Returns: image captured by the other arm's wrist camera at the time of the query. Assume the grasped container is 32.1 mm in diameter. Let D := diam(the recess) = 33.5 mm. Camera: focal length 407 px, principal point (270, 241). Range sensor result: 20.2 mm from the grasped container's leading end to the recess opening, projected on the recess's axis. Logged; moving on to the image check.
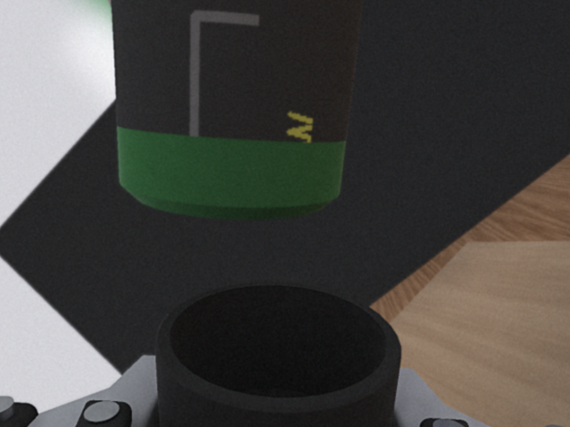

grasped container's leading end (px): (232, 195)
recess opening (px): (278, 327)
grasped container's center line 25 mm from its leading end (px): (239, 12)
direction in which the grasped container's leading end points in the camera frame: [-0.07, 0.95, 0.30]
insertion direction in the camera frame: [-0.03, 0.95, 0.30]
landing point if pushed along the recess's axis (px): (231, 315)

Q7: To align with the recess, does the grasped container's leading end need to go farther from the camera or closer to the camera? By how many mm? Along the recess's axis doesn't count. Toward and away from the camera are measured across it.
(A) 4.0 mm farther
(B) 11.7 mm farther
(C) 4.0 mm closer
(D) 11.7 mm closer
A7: C

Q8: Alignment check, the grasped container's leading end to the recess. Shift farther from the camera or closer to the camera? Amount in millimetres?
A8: closer, 4.0 mm

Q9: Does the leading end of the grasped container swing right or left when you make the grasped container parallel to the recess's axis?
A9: right
